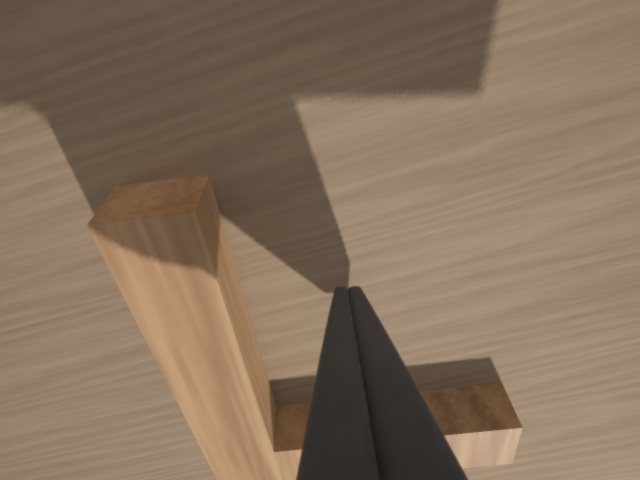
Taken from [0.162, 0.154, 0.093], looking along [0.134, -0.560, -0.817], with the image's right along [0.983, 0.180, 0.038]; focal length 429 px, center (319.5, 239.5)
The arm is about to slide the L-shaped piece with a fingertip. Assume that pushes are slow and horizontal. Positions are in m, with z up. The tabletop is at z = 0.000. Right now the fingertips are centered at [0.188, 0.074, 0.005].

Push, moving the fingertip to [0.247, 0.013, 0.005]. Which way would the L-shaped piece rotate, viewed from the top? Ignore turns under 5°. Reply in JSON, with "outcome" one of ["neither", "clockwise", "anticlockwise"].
{"outcome": "clockwise"}

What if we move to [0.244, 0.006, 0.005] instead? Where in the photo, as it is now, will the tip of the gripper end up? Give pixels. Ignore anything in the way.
[451, 444]

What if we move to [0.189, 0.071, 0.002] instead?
[348, 303]
